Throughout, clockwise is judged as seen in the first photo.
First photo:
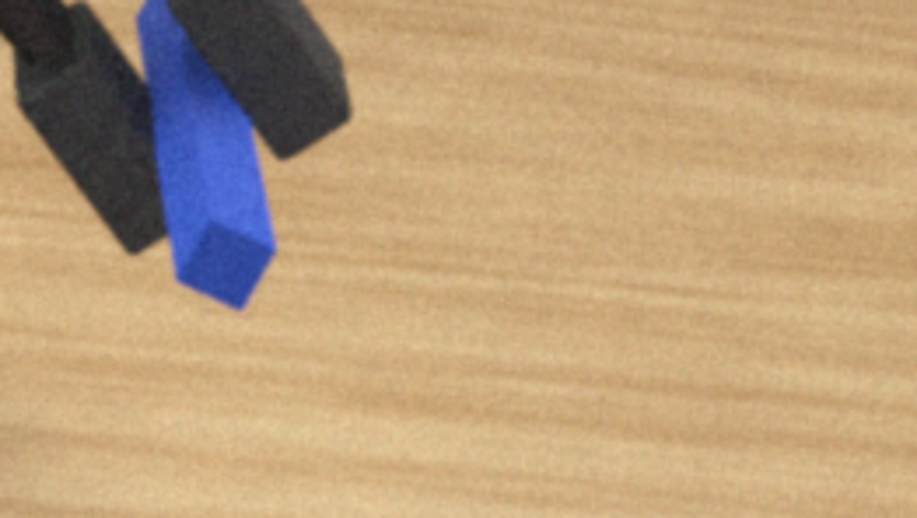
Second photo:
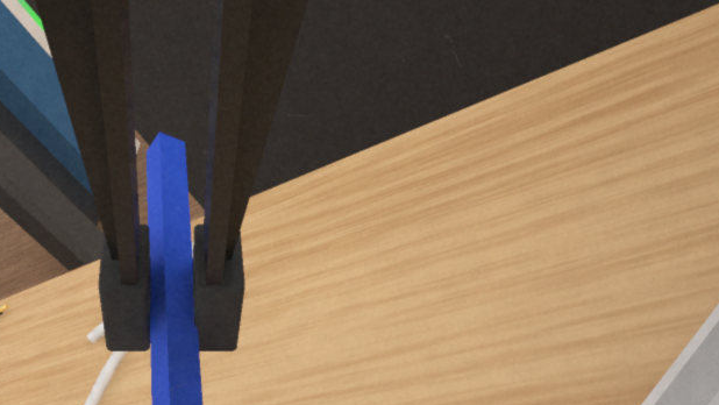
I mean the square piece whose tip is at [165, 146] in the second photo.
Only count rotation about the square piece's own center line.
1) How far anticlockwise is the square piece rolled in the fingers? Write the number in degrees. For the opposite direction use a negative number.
+28

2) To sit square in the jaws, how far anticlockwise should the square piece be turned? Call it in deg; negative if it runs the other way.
-28
